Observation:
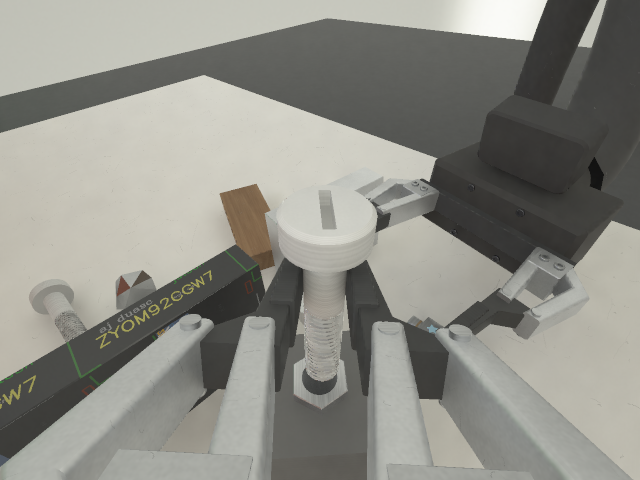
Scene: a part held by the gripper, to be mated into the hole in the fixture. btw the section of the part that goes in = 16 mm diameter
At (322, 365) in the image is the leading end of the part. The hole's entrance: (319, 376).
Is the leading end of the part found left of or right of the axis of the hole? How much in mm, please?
right, 1.7 mm
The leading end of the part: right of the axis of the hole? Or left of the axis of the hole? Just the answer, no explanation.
right
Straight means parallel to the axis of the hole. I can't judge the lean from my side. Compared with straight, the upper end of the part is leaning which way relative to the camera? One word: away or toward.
away
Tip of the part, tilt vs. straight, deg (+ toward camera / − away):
2.5°
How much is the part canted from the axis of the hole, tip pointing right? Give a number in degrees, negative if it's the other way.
-3.5
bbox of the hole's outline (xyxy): [301, 360, 337, 394]
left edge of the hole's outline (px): (301, 378)
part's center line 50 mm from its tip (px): (324, 294)
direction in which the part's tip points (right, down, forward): [0.00, 0.78, 0.63]
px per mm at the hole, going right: 2.0
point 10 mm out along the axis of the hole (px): (318, 366)
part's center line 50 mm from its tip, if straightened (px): (316, 299)
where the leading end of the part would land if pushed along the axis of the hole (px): (323, 377)
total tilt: 4.3°
